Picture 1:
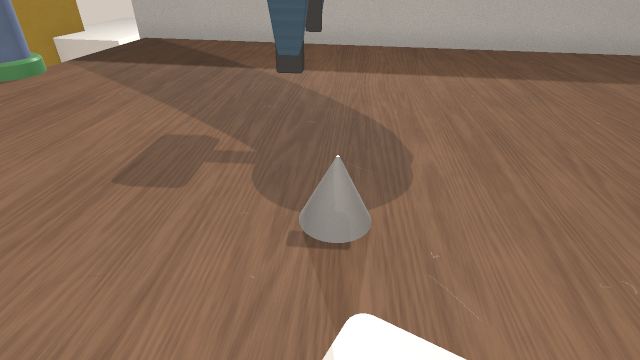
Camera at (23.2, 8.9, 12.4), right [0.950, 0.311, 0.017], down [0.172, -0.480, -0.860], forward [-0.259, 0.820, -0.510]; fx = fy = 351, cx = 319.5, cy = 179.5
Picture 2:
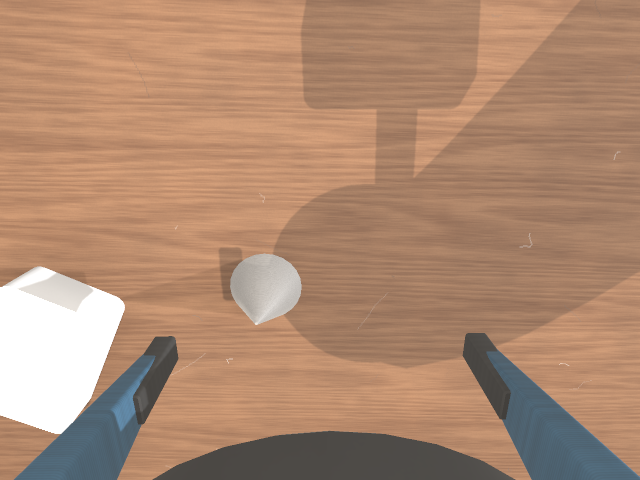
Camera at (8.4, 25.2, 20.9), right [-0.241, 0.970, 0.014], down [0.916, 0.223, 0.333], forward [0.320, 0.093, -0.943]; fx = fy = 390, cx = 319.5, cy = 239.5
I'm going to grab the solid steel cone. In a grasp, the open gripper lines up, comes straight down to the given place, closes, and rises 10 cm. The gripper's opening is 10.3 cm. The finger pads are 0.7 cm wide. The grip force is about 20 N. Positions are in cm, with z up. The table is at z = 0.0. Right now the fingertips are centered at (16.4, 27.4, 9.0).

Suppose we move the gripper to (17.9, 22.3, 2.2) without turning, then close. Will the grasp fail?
Yes.

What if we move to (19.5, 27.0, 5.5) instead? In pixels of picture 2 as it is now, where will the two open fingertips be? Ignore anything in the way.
(185, 358) and (405, 356)

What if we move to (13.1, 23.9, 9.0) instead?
(81, 242) and (399, 239)

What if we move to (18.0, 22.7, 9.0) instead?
(40, 358) and (326, 355)
